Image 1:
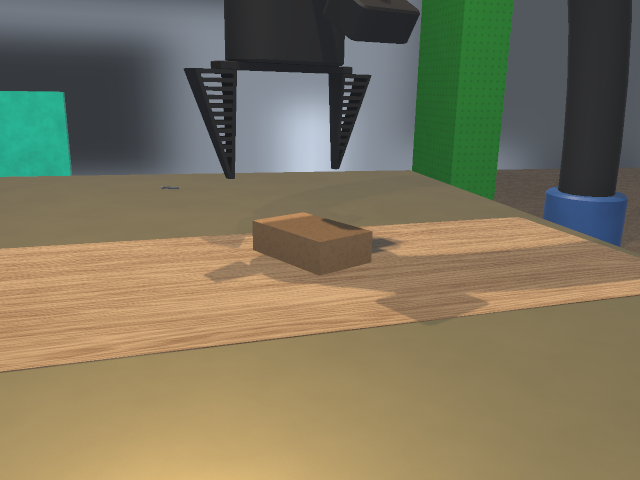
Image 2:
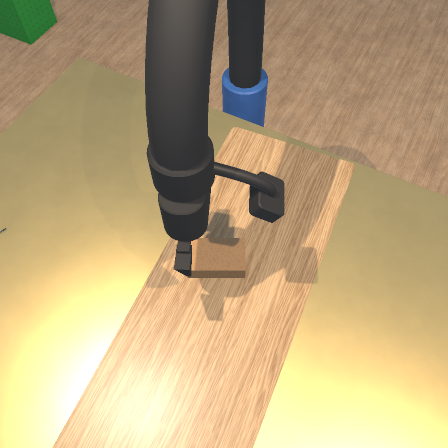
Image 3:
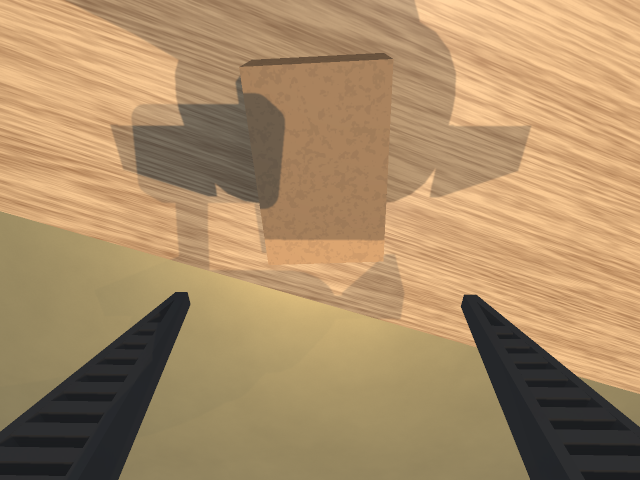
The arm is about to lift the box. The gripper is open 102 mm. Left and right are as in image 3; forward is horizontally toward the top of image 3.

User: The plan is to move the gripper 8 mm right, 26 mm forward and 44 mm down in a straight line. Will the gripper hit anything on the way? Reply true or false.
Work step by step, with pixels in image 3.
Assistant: Path of the gripper's tip: (324, 299) to (343, 188)
Height above the table: 65 mm to 20 mm
Nothing is in the way.
Answer: false
